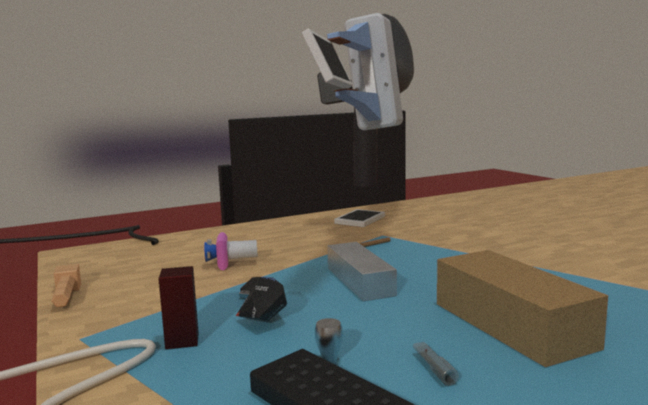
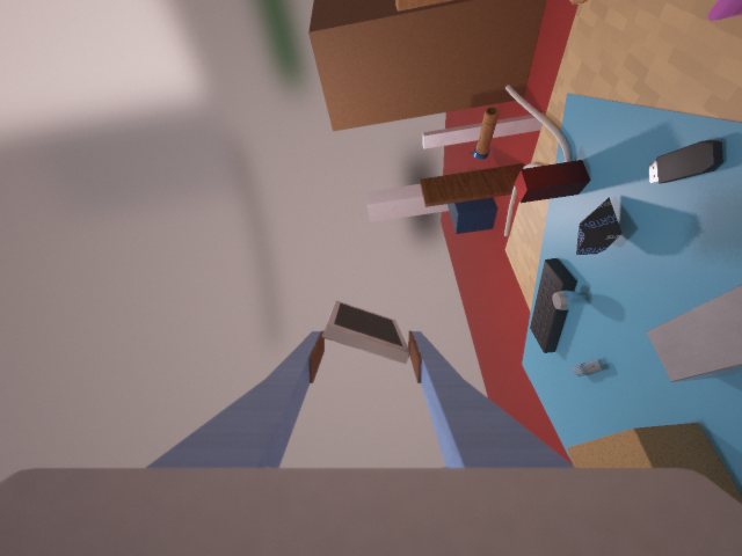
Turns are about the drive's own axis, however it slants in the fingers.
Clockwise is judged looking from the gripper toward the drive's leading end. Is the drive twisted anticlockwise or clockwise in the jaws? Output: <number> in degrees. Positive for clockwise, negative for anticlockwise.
+19

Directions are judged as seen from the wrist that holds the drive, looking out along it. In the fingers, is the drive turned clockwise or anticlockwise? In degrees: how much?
Clockwise, 19°

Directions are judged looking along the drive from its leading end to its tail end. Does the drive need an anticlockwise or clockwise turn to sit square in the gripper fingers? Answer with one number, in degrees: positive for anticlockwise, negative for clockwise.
-19
